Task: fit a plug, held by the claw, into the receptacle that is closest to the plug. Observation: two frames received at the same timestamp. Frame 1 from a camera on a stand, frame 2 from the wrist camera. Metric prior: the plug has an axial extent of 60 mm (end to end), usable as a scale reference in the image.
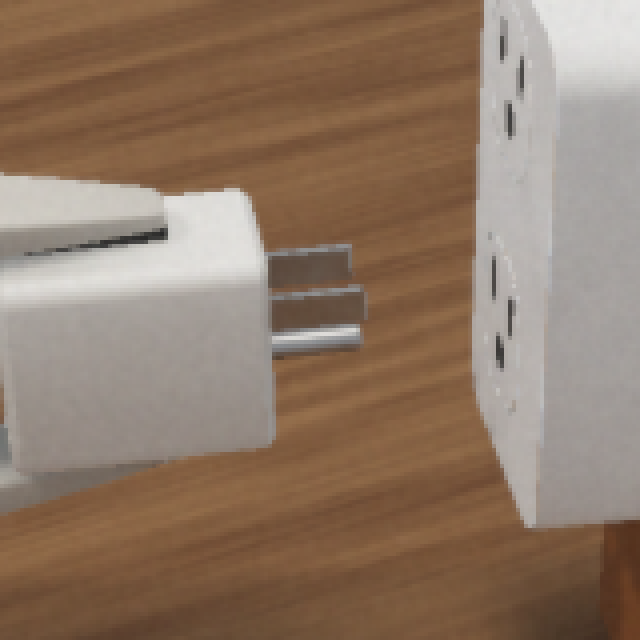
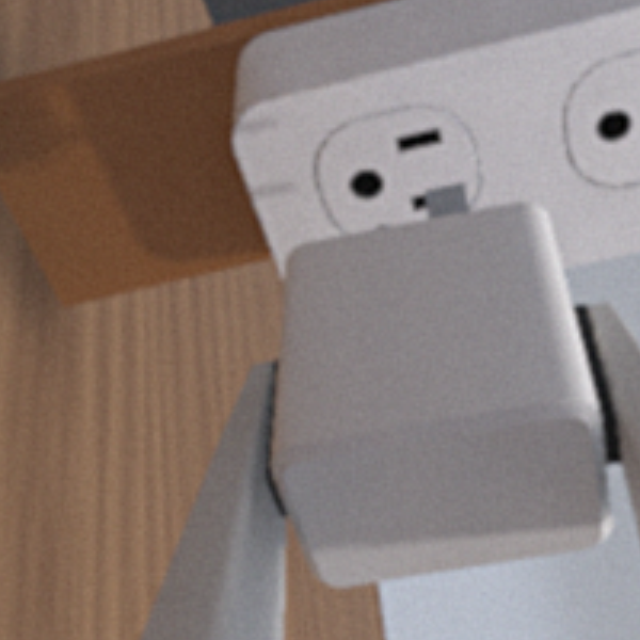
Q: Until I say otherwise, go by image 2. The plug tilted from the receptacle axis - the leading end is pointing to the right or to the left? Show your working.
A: Leading end at (420, 228)
50 mm back along its center line: (442, 447)
If it were straight, that would be at (457, 450)
The difference has a component of 14.6 px to the left
At about 7.94 px/mm, that's 14.6 / 7.94 = 1.8 mm
Its rear end leans asin(1.8 / 50) = 2° that way, so its leading end points to the right
=> right
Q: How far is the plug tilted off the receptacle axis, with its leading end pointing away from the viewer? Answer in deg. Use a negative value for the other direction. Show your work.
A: If it were straight, the plug would be seen about 35° from end-on
It's seen about 33° from end-on
Its rear end leans 35 - 33 = 2° toward the viewer, so its leading end points away from the viewer
=> 2
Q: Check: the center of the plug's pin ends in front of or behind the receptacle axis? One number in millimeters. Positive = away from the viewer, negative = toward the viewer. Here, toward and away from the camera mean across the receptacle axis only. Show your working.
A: Image 2: leading end at (420, 228), receptacle at (398, 177)
Image 1: leading end at (359, 307), receptacle at (501, 322)
Let g be the gap along the axis, d the offset away from image 2's camera, and s the offset to the right in image 2
s ≈ 2.4 mm
In image 2 it looks 8.6 mm out along the axis: 0.53 g + 0.85 d - 0.01 s = 8.6
In image 1 it looks 23.5 mm out along the axis: 0.98 g - 0.16 d - 0.13 s = 23.5
Solving: g = 23.6 mm, d = -4.5 mm
=> -4.5
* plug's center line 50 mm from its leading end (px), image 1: (60, 340)
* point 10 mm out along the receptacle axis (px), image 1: (443, 328)
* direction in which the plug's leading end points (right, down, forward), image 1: [0.98, -0.12, 0.18]
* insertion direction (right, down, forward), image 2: [-0.07, -0.65, 0.76]
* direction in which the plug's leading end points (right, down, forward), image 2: [-0.03, -0.64, 0.77]
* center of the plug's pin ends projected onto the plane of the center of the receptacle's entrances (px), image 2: (408, 153)
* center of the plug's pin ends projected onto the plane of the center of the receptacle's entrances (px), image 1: (496, 295)
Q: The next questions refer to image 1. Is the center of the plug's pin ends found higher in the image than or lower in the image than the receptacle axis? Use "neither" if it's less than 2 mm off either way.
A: higher
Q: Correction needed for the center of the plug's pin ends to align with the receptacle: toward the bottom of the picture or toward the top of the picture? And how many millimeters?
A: down, 4.7 mm
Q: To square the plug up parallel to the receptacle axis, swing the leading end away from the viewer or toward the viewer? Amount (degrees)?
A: away, 2°
